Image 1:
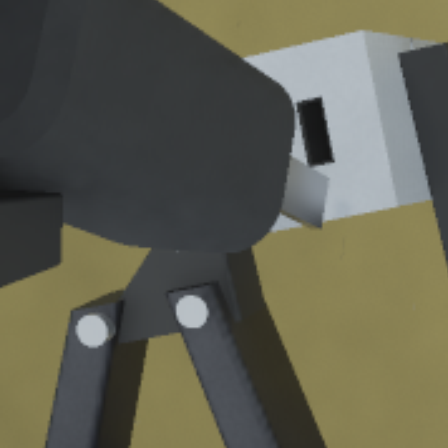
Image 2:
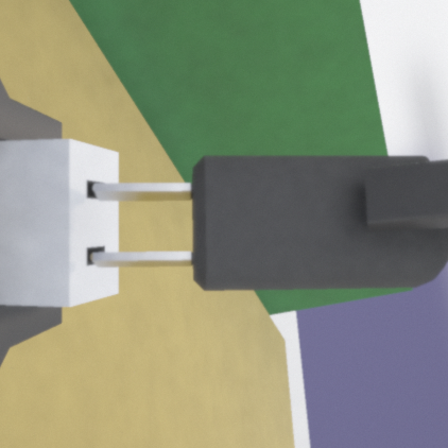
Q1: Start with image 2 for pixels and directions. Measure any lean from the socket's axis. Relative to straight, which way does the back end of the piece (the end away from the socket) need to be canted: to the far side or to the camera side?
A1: Camera side
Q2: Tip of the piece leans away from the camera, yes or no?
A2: No
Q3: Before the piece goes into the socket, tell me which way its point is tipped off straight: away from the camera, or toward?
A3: Toward
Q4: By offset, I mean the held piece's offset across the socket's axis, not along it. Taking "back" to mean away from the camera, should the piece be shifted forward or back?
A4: back
